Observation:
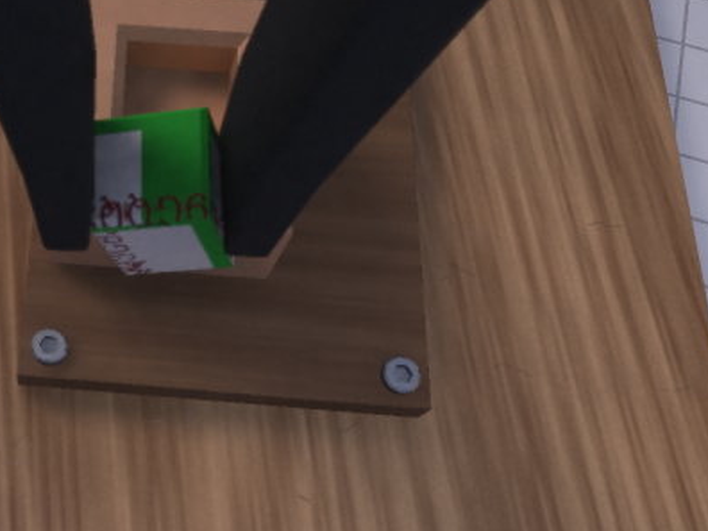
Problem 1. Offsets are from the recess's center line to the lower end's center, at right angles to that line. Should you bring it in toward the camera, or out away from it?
Out away from it
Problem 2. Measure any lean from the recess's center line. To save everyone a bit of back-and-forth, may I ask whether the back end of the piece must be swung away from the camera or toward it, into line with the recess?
Away
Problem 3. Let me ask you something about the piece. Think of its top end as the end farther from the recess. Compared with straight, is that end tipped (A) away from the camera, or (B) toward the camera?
B
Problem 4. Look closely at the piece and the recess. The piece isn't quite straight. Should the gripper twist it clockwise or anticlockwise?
clockwise
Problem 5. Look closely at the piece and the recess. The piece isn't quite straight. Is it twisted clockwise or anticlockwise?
anticlockwise
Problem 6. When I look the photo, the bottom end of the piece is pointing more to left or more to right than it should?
right
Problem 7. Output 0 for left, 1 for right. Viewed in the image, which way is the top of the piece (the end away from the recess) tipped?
0
